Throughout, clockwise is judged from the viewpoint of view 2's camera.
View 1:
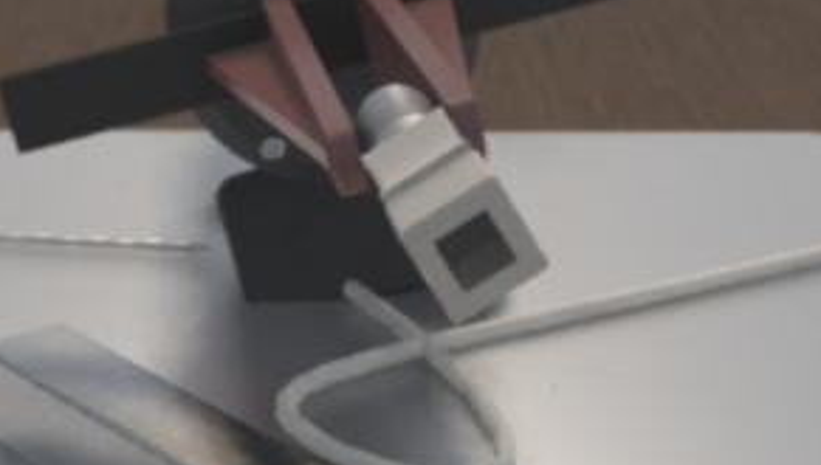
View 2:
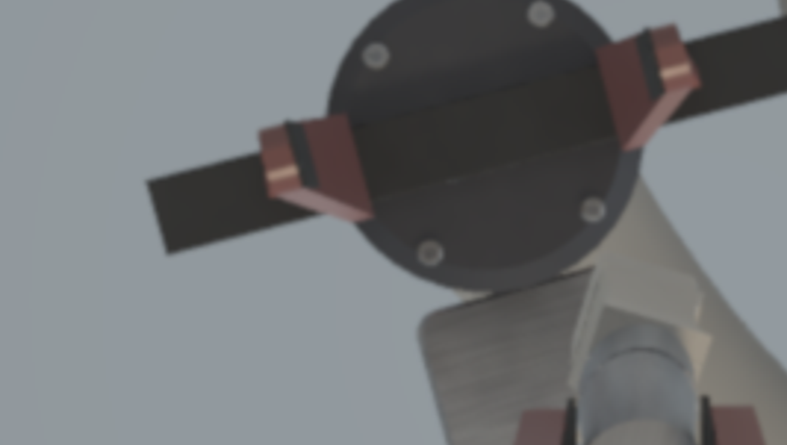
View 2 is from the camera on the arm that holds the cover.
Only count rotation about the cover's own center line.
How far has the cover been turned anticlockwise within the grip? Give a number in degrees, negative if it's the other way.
-18
